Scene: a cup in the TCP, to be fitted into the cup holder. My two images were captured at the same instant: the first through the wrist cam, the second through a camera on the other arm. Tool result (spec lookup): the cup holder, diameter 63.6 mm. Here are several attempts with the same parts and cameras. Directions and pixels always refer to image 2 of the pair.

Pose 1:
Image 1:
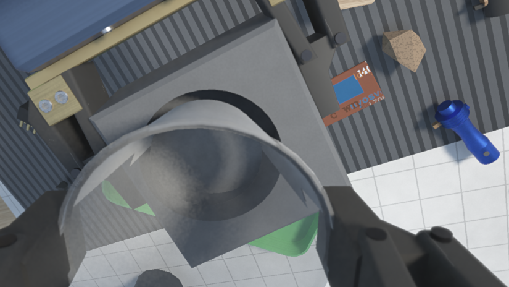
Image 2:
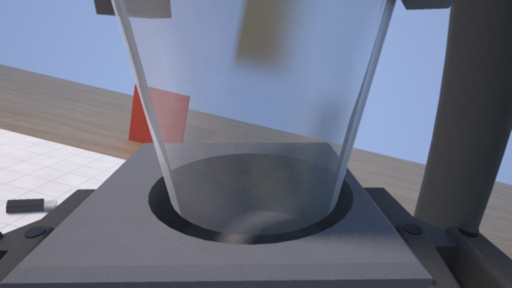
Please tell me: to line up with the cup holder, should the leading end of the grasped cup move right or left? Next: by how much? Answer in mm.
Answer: 0.9 mm left

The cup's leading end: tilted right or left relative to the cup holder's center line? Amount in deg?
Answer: 0°

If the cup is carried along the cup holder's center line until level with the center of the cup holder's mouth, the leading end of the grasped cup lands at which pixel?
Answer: [254, 189]

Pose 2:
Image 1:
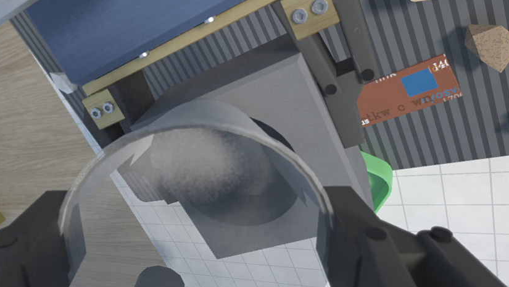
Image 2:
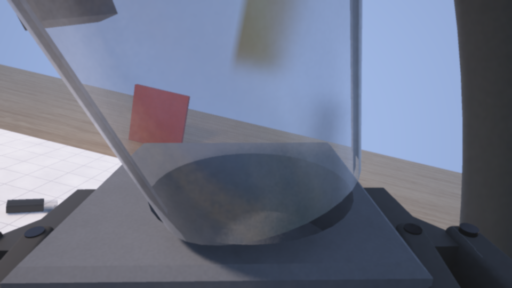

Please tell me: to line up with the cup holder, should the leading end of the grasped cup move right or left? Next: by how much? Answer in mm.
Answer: 2.5 mm left

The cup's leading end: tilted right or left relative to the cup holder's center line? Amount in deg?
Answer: 16° right

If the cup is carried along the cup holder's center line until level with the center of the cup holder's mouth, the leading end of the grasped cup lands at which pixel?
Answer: [259, 214]

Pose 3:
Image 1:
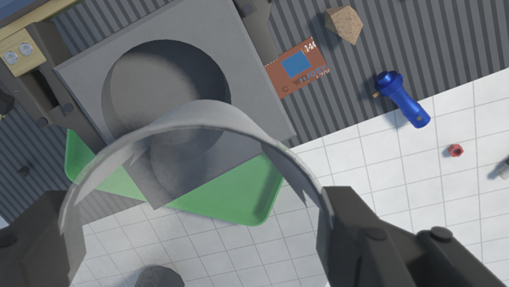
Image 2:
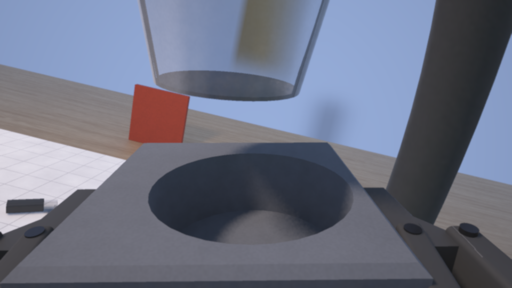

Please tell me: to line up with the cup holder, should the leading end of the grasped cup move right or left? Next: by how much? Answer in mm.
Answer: 7.2 mm right

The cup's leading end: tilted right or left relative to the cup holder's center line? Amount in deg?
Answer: 5° left

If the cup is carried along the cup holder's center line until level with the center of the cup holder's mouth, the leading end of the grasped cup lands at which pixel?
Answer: [230, 162]

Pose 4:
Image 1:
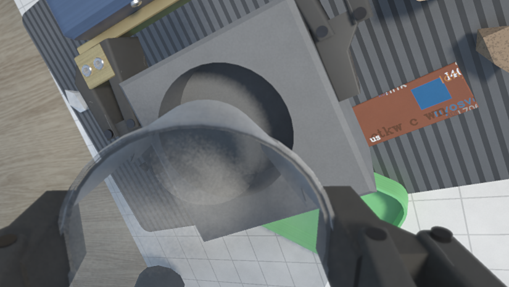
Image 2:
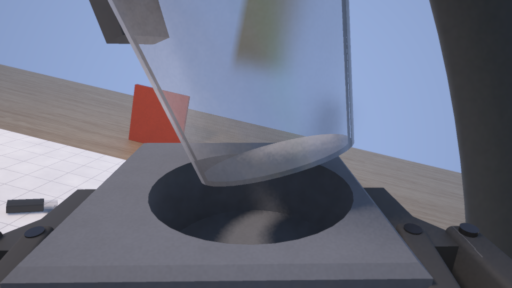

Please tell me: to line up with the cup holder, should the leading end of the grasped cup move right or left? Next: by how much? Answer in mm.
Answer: 7.9 mm left

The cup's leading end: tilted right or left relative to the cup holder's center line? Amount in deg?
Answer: 15° right

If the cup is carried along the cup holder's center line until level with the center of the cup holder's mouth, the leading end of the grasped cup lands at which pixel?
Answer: [275, 179]
